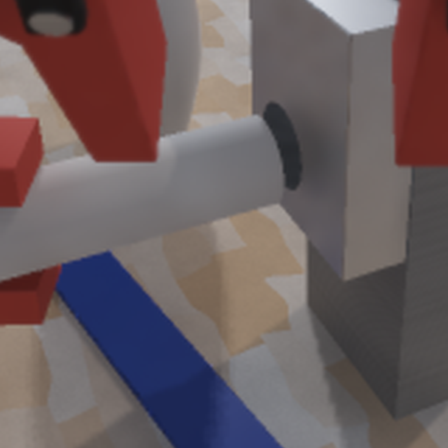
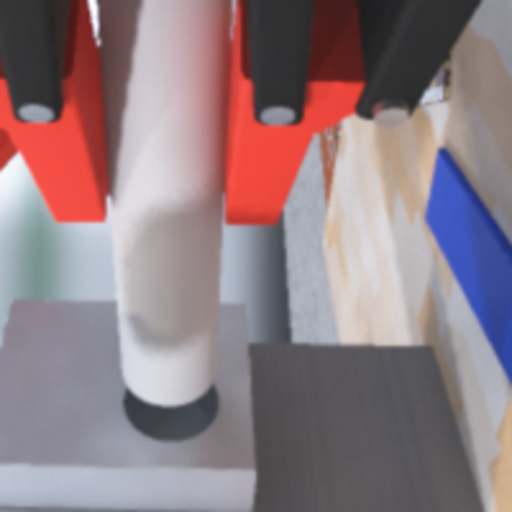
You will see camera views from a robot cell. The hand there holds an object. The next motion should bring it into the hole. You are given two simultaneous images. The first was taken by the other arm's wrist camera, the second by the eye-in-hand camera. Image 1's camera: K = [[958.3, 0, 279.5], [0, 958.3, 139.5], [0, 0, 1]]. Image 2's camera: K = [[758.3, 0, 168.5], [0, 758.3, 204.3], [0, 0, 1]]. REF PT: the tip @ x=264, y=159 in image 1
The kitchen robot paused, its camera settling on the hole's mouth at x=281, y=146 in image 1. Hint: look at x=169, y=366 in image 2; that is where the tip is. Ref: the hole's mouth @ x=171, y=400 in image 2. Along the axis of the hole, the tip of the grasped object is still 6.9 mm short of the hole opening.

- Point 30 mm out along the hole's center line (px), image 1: x=169, y=175
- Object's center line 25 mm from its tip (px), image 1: x=168, y=184
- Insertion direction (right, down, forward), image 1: [0.90, -0.23, 0.36]
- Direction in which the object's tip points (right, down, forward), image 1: [0.90, -0.23, 0.36]
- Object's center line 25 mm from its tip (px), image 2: x=168, y=292
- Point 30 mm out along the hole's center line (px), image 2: x=170, y=313
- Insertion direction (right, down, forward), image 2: [0.01, 0.78, 0.62]
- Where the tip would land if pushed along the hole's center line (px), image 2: x=169, y=384
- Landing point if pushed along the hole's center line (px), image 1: x=289, y=153
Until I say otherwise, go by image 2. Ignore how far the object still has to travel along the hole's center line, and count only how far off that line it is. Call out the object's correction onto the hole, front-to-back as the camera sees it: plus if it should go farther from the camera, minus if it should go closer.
-4.7 mm
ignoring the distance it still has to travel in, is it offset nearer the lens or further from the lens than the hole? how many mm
further from the lens, 4.7 mm
